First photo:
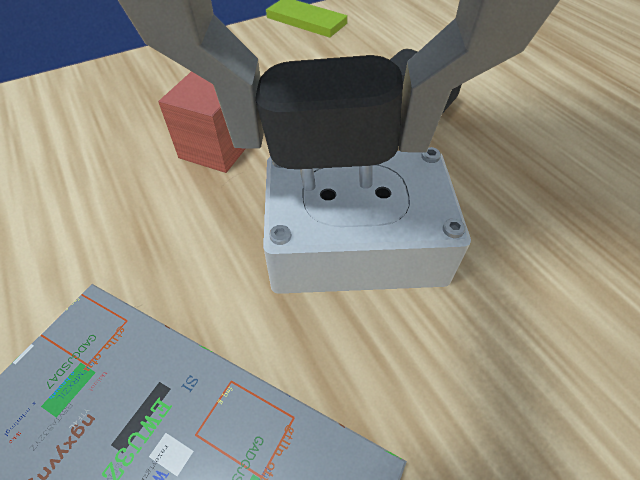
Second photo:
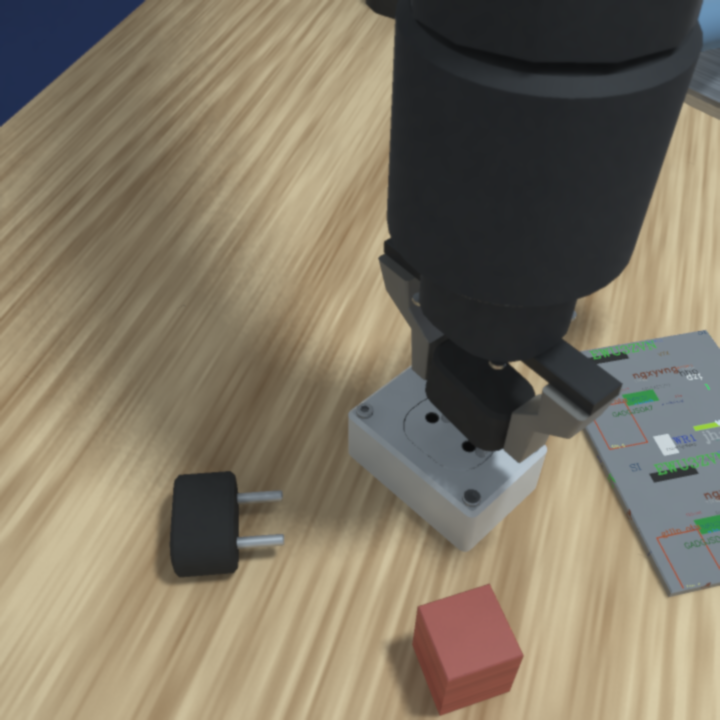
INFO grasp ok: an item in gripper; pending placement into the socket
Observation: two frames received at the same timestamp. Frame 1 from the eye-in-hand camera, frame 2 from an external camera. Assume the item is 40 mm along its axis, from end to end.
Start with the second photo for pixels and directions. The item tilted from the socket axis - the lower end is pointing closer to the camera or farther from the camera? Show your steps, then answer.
Lower end at (463, 436)
30 mm back along its center line: (478, 390)
If it were straight, that would be at (472, 385)
The difference has a component of 3.5 px closer to the camera
At about 2.16 px/mm, that's 3.5 / 2.16 = 1.6 mm
Its rear end leans asin(1.6 / 30) = 3° that way, so its lower end points farther from the camera
Answer: farther
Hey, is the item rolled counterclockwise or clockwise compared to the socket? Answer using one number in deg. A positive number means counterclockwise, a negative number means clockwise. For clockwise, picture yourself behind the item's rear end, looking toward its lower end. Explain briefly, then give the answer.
Across its lower end, its midline runs from (442, 415) to (484, 457)
Matched to the socket, that would run from (440, 416) to (486, 456)
So it's rolled about 5° clockwise
Answer: -5
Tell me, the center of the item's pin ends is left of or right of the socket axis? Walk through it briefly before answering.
Lower end at (463, 436), socket at (450, 431)
Gap along the axis ≈ 3.6 mm
Pushed straight in, it lands at (462, 441)
Its miss has a component of 13.5 px right
Scale that way ≈ 2.62 px/mm
Offset = 13.5 / 2.62 = 5.2 mm
Answer: right
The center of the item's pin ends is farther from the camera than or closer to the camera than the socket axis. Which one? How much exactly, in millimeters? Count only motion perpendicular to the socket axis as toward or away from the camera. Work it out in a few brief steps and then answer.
The second photo: lower end at (463, 436), socket at (450, 431)
The first photo: lower end at (337, 186), socket at (355, 193)
Let g be the gap along the axis, d the offset away from the second photo's camera, and s the offset to the right in the second photo
s ≈ 5.1 mm
In the second photo it looks -0.8 mm out along the axis: 0.61 g + 0.79 d - 0.01 s = -0.8
In the first photo it looks 1.9 mm out along the axis: 0.69 g - 0.52 d - 0.5 s = 1.9
Solving: g = 3.6 mm, d = -3.7 mm
Answer: closer, 3.7 mm
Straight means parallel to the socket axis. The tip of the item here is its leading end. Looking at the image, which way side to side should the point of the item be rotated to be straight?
Right
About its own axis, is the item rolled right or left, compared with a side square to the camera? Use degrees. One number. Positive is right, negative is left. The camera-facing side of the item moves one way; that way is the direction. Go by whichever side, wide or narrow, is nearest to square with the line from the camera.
-31
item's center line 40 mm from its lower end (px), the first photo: (327, 78)
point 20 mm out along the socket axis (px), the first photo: (360, 148)
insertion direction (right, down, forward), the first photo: [0.00, 0.60, 0.80]
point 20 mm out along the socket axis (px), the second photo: (455, 399)
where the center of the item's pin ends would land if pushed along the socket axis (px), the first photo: (337, 193)
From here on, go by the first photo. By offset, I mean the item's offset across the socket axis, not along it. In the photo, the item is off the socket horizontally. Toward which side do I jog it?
The right side
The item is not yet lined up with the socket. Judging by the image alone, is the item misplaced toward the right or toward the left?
Toward the left
